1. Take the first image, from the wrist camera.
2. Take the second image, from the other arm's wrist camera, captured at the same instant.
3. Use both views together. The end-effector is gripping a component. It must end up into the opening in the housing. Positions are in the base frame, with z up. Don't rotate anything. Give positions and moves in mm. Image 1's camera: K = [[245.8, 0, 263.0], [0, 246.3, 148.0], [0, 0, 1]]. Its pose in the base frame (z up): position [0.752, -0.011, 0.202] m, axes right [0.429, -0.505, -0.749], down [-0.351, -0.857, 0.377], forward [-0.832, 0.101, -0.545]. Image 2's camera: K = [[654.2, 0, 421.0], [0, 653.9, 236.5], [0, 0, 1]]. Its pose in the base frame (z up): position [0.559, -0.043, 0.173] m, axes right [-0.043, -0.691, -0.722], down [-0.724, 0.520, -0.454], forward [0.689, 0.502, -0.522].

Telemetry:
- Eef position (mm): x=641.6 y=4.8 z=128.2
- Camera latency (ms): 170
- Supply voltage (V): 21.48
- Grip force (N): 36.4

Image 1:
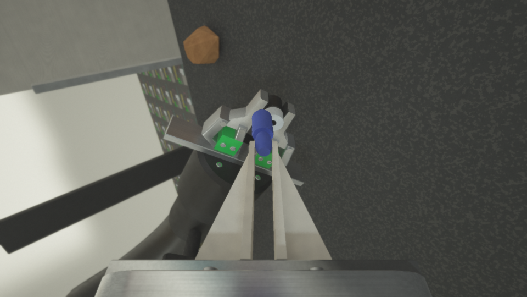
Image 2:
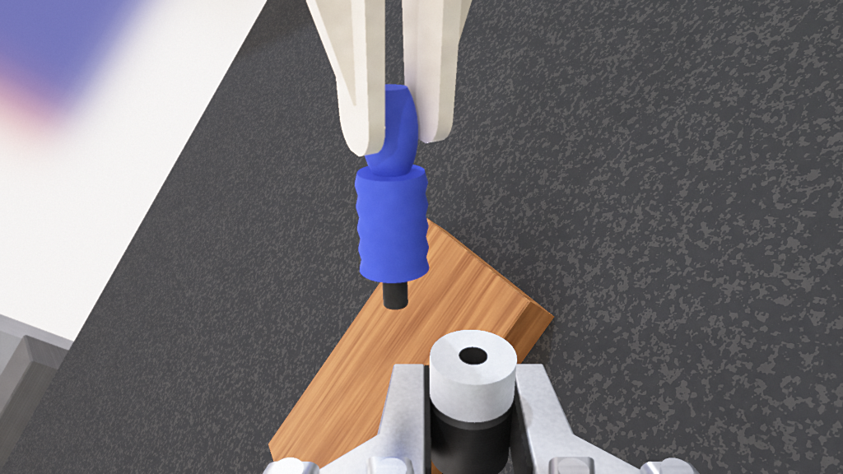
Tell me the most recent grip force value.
36.4 N
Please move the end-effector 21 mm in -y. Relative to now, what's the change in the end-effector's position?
x=0.0 y=-21.0 z=0.0
